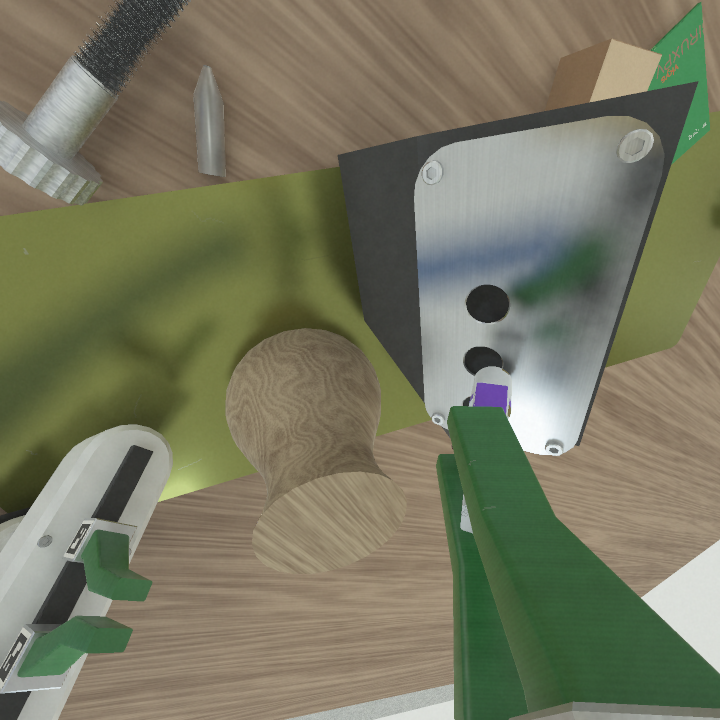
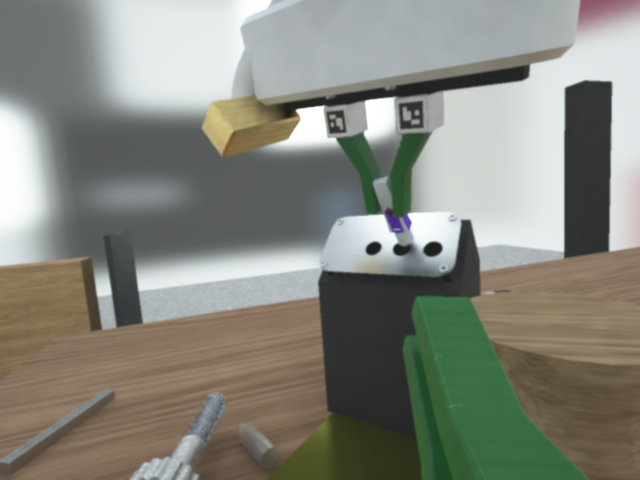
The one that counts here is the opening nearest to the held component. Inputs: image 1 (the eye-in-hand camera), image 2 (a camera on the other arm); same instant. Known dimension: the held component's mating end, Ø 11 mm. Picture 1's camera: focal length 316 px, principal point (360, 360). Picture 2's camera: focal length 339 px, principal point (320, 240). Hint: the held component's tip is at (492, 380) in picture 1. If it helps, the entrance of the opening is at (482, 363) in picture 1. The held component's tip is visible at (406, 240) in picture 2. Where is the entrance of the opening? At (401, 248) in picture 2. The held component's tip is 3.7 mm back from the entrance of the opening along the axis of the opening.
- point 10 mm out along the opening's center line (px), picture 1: (475, 381)
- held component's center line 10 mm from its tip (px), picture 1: (490, 399)
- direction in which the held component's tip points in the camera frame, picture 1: [0.39, -0.50, 0.77]
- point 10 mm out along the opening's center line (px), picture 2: (397, 239)
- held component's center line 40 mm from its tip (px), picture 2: (385, 192)
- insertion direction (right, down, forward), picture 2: [0.44, 0.60, 0.67]
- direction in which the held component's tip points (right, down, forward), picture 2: [0.45, 0.69, 0.57]
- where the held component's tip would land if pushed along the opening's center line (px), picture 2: (407, 243)
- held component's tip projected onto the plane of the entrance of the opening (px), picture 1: (495, 373)
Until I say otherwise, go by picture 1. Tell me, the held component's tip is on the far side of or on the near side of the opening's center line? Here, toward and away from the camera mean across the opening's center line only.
far side
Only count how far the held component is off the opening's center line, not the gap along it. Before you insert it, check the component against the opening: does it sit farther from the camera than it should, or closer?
Farther
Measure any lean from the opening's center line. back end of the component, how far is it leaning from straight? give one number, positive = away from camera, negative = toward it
-5°
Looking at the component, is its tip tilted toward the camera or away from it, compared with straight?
away
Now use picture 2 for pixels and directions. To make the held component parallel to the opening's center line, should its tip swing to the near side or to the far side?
far side
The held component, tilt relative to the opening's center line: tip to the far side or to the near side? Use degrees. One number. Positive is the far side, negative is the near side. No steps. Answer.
-8
